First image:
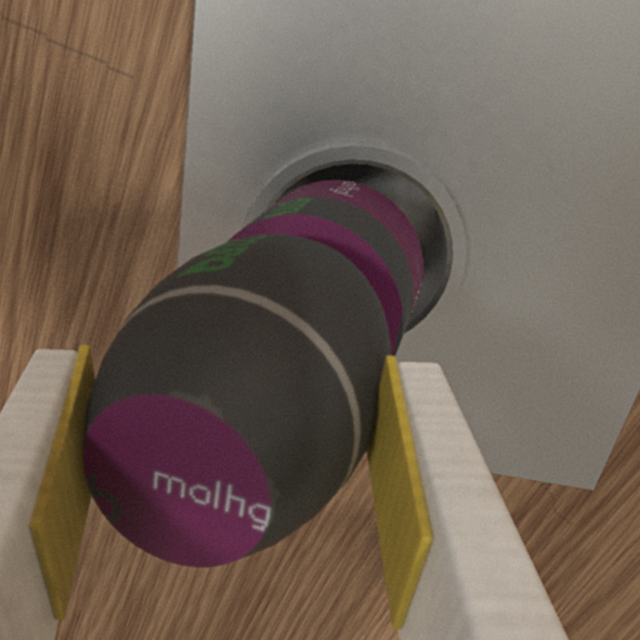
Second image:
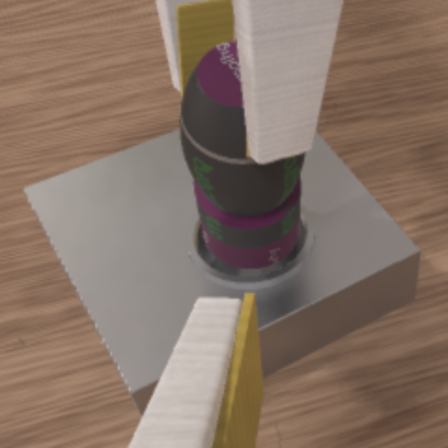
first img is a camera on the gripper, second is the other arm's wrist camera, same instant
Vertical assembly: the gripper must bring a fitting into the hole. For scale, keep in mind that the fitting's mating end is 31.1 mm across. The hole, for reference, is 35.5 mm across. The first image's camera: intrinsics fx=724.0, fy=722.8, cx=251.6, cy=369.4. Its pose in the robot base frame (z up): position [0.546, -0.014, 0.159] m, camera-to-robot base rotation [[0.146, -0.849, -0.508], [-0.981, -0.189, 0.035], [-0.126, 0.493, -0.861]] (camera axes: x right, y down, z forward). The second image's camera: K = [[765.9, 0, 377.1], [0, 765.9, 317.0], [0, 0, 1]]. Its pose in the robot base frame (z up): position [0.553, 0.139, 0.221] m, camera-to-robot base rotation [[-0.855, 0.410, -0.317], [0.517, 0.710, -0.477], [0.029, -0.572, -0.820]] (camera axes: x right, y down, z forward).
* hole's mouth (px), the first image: [350, 260]
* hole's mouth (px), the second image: [250, 232]
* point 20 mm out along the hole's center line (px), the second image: [243, 189]
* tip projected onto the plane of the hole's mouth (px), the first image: [337, 255]
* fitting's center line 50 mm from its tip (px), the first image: [247, 385]
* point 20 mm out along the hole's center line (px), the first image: [349, 304]

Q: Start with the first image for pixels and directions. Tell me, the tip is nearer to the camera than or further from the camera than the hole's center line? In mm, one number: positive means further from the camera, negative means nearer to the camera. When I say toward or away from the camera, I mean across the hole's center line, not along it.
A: -0.8

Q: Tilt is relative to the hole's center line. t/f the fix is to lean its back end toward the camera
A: false

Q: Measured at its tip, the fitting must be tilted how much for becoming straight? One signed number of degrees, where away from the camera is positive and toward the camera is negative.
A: -4°
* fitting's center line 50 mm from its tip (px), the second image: [244, 131]
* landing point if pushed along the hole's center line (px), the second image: [252, 237]
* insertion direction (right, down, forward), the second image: [-0.03, 0.57, 0.82]

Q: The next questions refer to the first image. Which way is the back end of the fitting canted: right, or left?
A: It's canted left.
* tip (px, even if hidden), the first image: [337, 264]
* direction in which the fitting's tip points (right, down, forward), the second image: [-0.11, 0.40, 0.91]
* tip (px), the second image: [251, 228]

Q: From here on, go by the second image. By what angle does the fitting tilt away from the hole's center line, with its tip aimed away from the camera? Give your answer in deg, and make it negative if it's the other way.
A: +12

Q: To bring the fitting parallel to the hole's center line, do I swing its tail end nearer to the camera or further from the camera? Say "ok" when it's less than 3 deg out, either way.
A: further

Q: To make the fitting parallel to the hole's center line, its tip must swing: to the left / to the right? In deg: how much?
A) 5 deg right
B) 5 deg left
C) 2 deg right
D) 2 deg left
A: C
